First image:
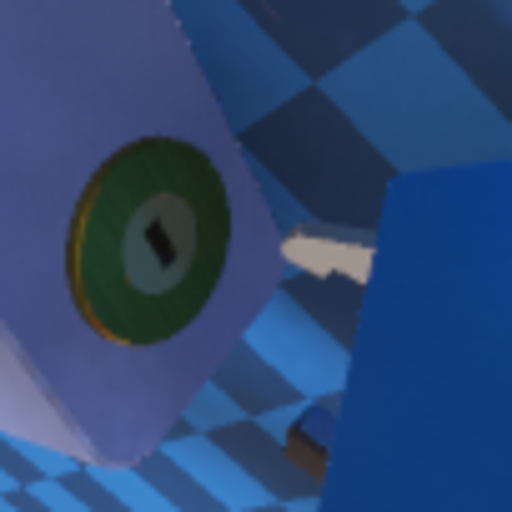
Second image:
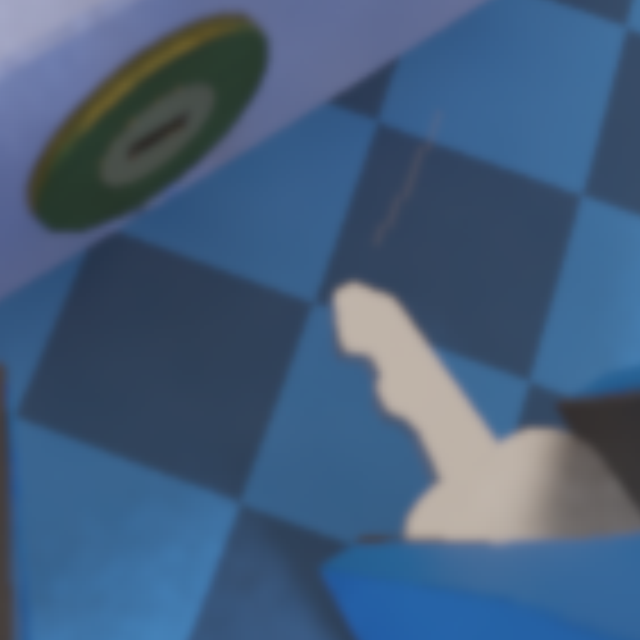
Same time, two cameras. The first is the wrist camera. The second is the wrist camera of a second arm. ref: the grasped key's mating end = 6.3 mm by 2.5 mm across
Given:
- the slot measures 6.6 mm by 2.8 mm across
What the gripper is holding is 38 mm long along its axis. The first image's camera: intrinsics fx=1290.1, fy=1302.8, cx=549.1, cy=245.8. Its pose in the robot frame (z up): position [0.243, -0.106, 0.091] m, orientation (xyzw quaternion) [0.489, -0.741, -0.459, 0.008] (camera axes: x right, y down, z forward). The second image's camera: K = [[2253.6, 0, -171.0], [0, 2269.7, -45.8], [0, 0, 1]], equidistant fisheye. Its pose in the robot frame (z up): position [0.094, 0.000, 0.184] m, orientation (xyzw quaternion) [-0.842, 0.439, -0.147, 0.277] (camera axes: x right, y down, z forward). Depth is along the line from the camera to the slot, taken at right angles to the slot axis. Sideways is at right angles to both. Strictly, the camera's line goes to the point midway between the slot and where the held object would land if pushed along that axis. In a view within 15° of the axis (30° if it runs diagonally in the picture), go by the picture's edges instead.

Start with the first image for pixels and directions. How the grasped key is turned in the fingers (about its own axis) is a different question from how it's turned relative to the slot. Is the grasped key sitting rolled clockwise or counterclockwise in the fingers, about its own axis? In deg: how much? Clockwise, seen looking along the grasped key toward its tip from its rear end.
4.9° clockwise
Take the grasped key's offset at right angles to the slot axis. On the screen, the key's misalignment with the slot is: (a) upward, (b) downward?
(a) upward
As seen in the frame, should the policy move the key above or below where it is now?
Below
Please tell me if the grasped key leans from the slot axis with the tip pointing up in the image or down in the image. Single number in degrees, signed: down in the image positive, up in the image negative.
2.7
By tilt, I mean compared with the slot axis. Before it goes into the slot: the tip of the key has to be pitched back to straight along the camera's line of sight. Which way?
Away from the lens
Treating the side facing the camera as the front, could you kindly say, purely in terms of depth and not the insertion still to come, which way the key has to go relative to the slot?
Toward the back
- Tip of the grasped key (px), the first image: [288, 244]
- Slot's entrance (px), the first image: [160, 243]
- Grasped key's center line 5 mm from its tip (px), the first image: [326, 250]
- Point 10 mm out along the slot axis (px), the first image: [223, 259]
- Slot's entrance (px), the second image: [158, 134]
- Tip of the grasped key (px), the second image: [340, 294]
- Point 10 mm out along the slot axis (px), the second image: [228, 219]
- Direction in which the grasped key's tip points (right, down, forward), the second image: [-0.50, -0.74, 0.44]
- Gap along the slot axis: 20.6 mm
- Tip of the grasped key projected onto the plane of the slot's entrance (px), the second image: [192, 120]
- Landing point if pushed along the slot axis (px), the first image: [153, 212]
